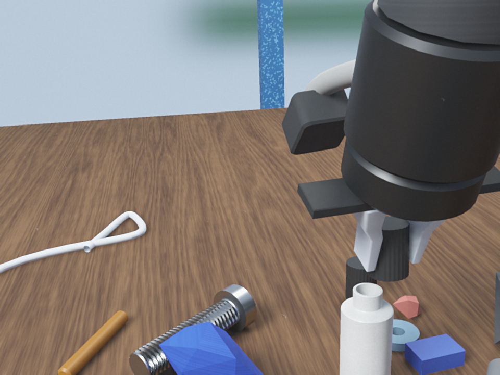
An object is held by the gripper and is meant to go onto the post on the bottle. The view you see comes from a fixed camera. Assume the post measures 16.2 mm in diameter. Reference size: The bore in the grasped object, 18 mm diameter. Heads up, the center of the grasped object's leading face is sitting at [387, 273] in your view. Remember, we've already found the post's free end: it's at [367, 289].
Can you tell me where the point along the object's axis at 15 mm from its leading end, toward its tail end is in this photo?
[387, 248]
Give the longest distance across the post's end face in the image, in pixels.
30
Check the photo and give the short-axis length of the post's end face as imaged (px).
14
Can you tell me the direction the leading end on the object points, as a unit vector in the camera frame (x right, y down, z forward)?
[0.06, 0.96, 0.27]
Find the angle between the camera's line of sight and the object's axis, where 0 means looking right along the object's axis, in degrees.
66
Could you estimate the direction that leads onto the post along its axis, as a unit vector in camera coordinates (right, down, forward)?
[0.03, 0.94, 0.33]
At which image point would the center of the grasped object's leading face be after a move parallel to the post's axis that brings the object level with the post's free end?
[387, 280]
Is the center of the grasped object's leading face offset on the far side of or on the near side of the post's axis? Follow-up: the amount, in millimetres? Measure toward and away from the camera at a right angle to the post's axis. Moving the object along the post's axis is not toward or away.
12.3 mm to the far side
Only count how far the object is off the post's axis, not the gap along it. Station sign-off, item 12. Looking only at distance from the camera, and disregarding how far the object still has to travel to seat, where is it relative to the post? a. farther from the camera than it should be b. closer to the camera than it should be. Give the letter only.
a
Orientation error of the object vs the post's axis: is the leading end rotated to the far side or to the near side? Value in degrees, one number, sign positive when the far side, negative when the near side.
-3
